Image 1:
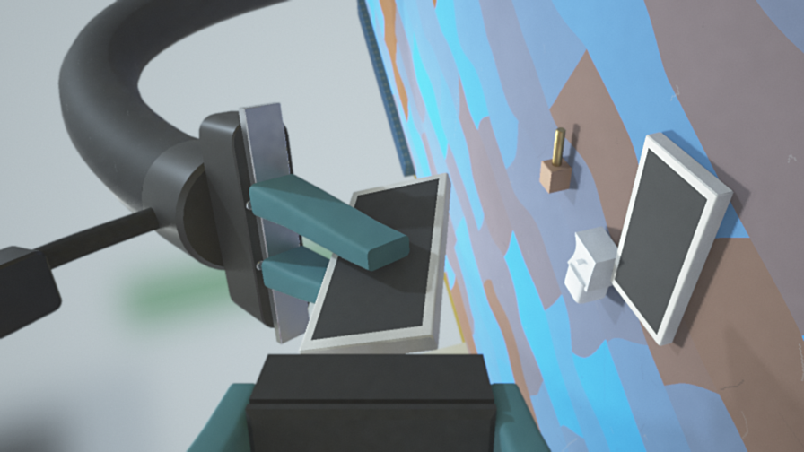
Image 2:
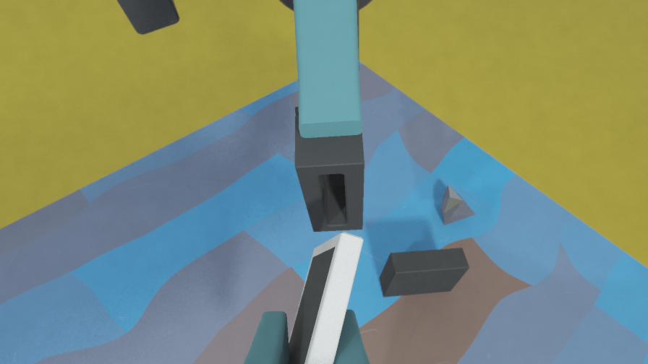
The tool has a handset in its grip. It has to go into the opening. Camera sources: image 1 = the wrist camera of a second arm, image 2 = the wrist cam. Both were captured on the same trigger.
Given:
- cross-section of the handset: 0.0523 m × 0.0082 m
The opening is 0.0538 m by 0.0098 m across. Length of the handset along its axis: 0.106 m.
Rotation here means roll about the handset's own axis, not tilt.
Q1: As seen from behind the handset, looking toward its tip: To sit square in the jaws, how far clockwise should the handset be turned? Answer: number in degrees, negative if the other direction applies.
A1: -13
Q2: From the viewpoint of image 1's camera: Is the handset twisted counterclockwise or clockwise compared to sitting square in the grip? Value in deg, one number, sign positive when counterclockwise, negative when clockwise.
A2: 13
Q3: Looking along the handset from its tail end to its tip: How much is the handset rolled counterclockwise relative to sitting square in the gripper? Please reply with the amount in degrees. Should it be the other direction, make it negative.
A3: -13
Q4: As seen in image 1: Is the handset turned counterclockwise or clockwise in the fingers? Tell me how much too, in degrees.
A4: counterclockwise, 13 degrees
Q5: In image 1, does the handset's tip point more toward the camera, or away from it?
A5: toward
